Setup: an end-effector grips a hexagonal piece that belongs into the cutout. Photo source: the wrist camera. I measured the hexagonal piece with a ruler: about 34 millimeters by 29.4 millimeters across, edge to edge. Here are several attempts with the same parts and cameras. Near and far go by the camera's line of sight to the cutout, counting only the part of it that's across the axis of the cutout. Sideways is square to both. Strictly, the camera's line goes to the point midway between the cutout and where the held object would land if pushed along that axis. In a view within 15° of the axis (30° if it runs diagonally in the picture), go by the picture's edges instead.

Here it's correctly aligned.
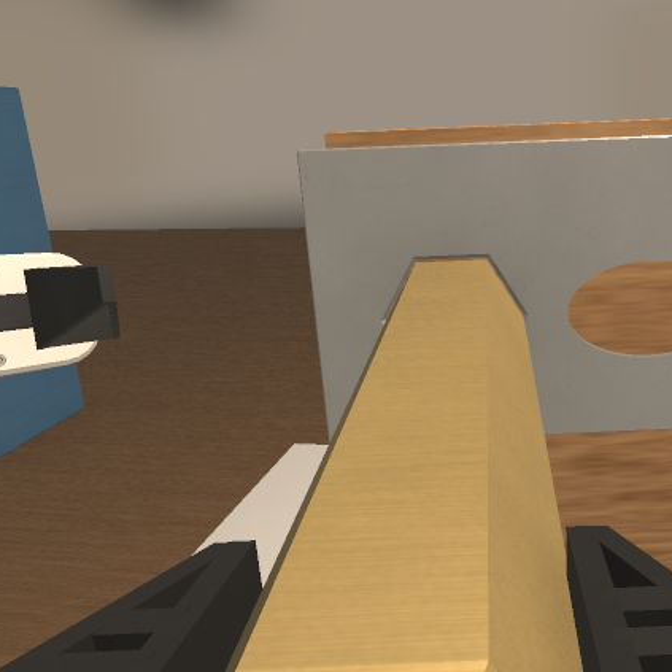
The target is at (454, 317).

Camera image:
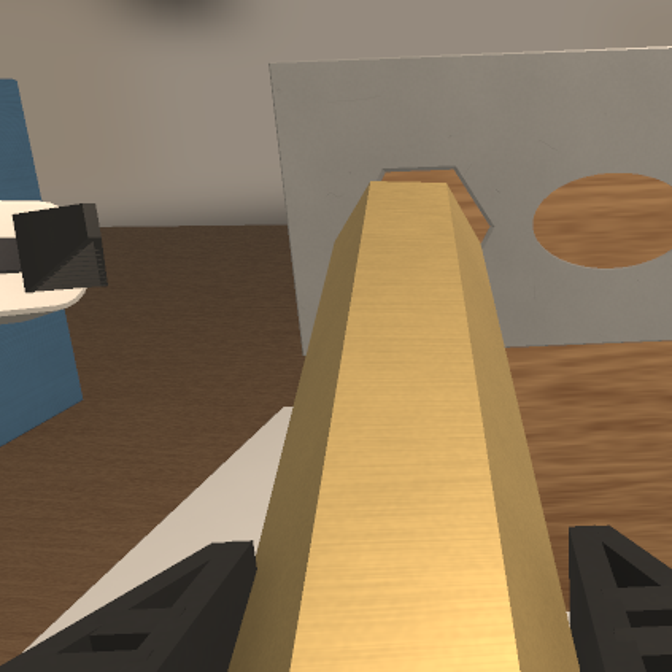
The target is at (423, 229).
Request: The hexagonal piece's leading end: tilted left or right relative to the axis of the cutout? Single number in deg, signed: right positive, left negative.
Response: -5
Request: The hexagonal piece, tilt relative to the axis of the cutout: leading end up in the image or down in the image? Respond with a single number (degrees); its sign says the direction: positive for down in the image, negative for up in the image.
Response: -12
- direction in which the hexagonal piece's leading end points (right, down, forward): [-0.11, -0.44, 0.89]
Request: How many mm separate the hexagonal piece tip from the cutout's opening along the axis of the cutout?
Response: Hard to tell when looking along the axis: roughly 8 to 27 mm. A look from the side would settle it.

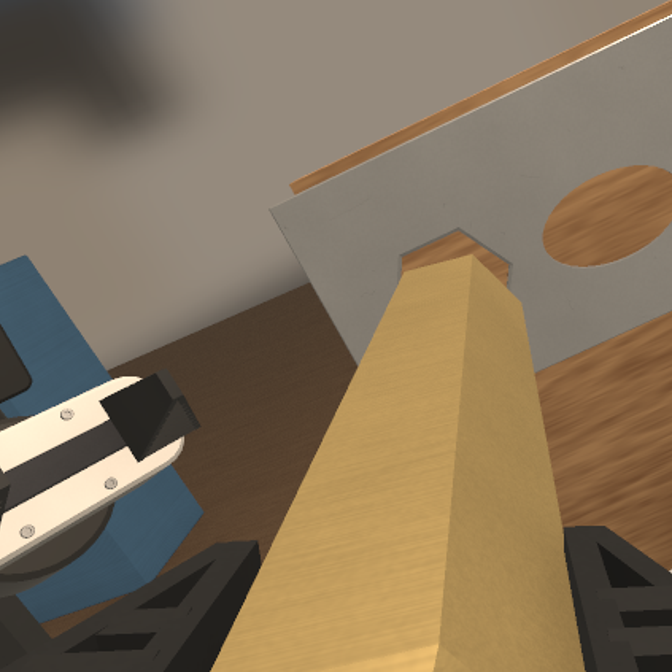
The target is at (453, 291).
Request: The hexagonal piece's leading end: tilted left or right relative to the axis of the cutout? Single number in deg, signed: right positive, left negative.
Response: 3
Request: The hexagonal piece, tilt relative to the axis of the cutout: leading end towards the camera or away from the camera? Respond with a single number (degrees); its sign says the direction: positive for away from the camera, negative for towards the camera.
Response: 1
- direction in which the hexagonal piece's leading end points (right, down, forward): [-0.02, -0.26, 0.97]
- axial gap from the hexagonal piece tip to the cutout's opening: 23.7 mm

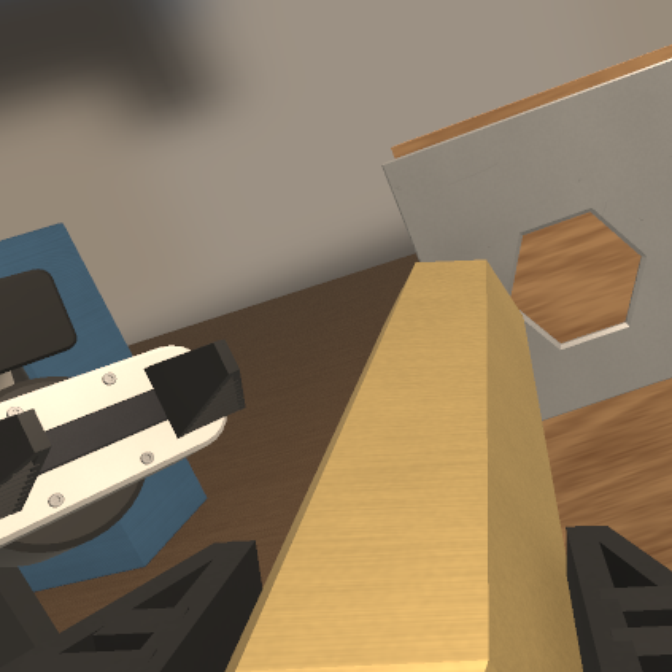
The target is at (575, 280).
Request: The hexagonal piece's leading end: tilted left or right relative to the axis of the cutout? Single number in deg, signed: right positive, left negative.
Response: 0
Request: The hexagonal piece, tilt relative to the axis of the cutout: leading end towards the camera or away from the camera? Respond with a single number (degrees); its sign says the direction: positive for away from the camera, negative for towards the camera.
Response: 0
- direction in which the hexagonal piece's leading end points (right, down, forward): [-0.02, -0.26, 0.97]
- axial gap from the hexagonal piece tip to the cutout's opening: 0.7 mm

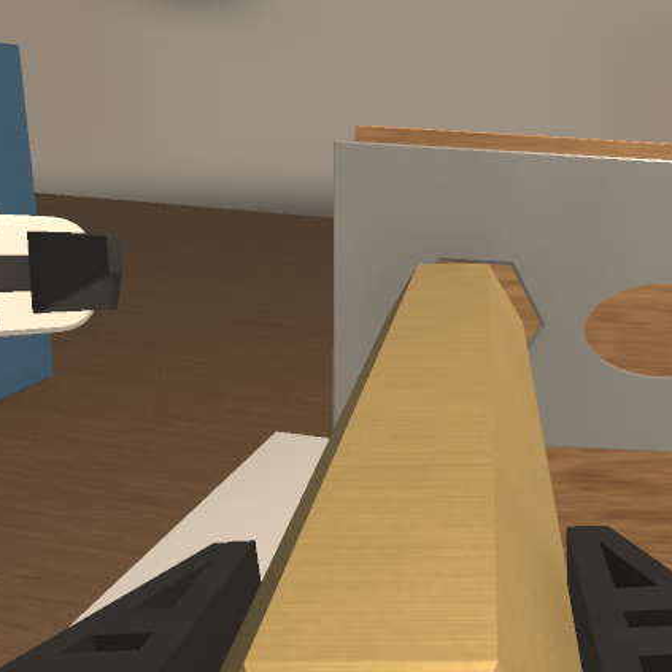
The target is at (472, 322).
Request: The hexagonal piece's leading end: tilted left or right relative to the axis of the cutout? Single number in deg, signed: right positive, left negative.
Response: 0
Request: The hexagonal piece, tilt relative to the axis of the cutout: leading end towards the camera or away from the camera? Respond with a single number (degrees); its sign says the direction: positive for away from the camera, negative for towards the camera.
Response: 0
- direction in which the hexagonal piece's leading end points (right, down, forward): [-0.02, -0.25, 0.97]
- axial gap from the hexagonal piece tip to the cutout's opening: 0.1 mm

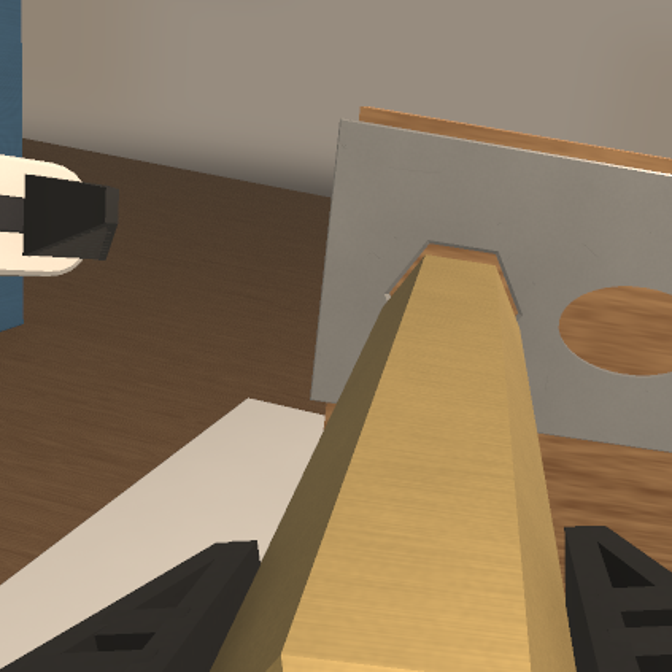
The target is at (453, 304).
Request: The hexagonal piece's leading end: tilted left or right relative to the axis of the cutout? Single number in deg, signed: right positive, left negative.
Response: 0
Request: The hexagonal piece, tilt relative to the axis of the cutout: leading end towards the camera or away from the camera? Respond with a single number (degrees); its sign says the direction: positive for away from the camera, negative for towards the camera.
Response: 0
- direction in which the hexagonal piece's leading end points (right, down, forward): [-0.02, -0.26, 0.96]
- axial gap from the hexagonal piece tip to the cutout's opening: 10.2 mm

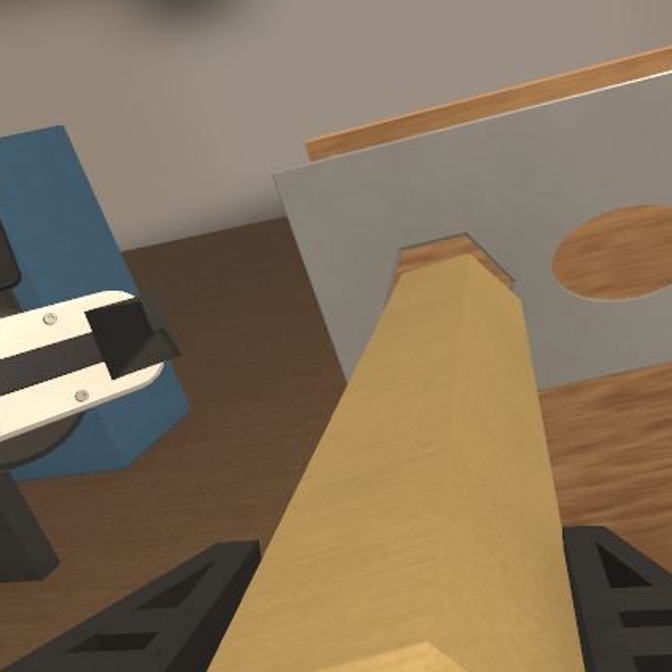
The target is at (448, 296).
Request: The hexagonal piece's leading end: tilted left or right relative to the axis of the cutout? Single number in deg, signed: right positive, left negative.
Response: -1
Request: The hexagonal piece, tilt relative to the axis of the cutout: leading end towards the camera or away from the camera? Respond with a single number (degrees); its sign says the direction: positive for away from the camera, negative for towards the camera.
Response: 5
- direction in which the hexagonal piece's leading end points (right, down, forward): [-0.02, -0.26, 0.97]
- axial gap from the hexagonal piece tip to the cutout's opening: 12.9 mm

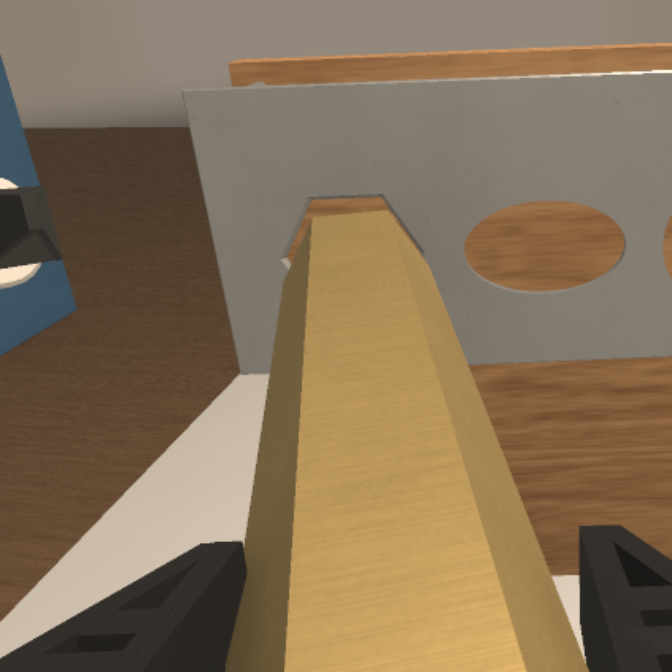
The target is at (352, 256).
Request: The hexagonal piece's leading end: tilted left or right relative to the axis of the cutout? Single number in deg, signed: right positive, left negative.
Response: -10
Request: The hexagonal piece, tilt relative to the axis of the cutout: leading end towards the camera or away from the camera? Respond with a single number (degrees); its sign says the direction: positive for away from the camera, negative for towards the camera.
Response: 6
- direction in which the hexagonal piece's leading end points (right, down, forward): [-0.22, -0.37, 0.90]
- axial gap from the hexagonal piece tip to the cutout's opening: 11.2 mm
